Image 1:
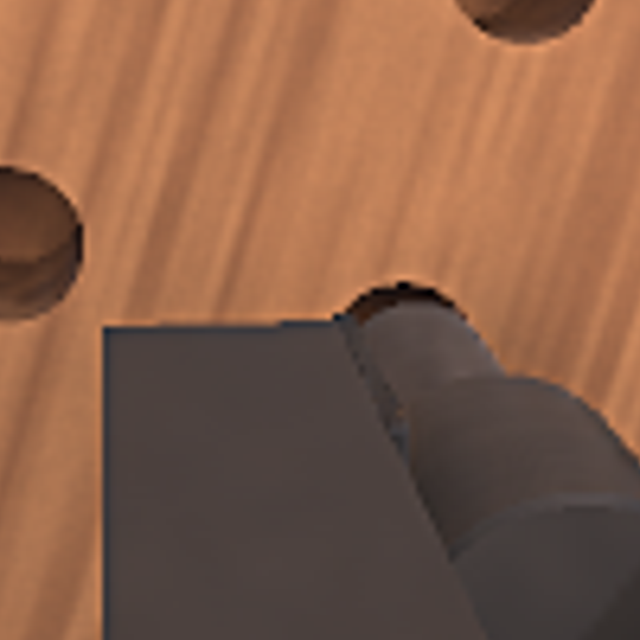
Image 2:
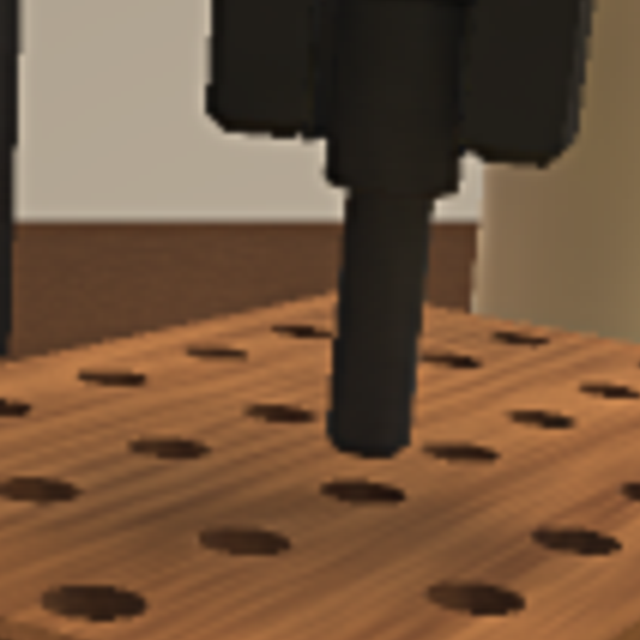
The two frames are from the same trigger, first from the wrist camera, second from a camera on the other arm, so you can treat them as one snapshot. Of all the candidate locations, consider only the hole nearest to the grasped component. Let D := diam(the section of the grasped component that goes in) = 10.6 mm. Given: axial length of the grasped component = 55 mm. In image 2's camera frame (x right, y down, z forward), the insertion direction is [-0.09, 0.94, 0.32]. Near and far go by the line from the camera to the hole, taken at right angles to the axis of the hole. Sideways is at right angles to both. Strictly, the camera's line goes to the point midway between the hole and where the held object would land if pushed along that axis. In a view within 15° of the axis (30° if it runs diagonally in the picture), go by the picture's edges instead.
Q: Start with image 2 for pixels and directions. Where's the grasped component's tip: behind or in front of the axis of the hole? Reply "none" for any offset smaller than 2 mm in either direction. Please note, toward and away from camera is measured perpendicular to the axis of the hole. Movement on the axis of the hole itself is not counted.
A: none
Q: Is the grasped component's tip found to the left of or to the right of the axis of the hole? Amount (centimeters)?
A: 0.00 cm
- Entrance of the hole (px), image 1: (401, 359)
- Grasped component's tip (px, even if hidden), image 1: (411, 374)
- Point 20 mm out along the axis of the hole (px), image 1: (443, 434)
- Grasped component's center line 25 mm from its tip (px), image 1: (469, 478)
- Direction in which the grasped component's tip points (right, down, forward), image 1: [-0.02, -0.15, 0.99]
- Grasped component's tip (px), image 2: (366, 450)
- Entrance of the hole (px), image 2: (362, 492)
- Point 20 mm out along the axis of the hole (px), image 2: (377, 334)
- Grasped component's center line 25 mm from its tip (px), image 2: (385, 249)
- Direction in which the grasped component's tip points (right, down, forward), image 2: [-0.09, 0.94, 0.33]
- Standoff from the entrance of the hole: 0.53 cm
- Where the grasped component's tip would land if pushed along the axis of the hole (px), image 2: (363, 491)
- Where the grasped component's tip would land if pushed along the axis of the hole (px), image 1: (401, 356)
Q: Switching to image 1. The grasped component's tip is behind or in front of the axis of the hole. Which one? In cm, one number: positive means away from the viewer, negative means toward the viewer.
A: -0.02
